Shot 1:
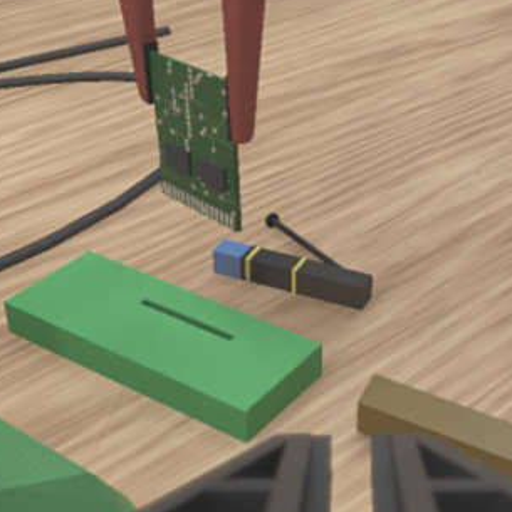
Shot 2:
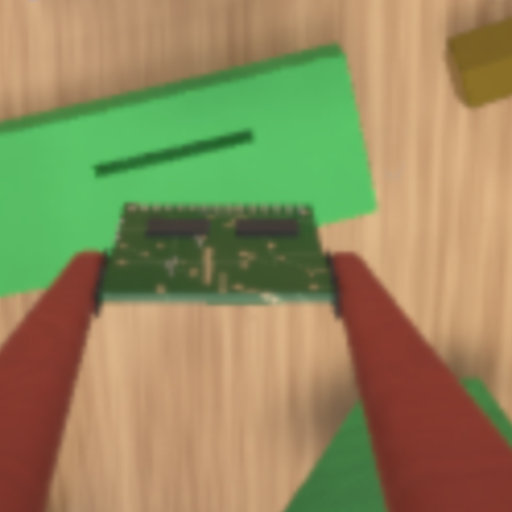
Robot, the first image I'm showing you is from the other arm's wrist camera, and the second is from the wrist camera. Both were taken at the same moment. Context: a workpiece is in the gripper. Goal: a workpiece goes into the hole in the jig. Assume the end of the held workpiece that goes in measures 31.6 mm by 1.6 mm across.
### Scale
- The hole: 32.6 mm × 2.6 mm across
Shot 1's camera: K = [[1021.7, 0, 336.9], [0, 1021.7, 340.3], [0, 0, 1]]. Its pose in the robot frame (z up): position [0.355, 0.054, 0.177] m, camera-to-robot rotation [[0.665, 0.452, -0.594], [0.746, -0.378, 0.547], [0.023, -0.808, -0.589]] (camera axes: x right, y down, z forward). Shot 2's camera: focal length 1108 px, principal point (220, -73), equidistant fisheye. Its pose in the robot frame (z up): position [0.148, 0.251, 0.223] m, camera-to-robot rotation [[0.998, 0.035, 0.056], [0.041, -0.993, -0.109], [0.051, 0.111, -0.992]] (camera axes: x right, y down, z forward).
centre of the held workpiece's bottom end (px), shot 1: (200, 212)
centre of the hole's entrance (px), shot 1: (186, 318)
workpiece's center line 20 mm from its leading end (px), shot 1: (195, 138)
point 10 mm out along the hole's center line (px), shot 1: (184, 288)
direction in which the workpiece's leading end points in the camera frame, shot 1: [-0.01, 0.84, 0.54]
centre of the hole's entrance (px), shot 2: (173, 154)
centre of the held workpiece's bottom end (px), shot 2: (217, 208)
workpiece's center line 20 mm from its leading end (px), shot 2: (217, 251)
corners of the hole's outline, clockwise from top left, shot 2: (92, 166), (250, 129), (253, 141), (95, 177)
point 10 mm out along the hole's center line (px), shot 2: (173, 170)
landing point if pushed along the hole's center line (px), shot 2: (208, 144)
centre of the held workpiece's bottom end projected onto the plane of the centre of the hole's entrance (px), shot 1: (208, 326)
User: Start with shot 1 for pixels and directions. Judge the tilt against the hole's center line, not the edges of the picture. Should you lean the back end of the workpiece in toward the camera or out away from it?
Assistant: toward
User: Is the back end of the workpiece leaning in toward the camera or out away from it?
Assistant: away
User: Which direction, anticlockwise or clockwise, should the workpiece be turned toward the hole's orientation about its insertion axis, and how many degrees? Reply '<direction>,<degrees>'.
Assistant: anticlockwise,14
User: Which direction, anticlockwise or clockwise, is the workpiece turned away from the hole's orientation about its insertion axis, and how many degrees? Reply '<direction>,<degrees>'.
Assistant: clockwise,14
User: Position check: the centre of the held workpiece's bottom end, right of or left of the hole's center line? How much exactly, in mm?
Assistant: 6 mm right
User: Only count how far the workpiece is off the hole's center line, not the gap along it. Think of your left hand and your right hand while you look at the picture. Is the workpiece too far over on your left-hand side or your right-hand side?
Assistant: It's too far over on the right-hand side.
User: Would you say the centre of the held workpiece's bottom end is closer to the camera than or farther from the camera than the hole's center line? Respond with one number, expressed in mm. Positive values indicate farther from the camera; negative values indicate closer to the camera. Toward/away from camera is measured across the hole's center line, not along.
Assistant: -5
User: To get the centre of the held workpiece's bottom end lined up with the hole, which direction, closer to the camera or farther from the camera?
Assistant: farther
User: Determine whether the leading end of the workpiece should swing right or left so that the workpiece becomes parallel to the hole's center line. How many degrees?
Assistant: 0°
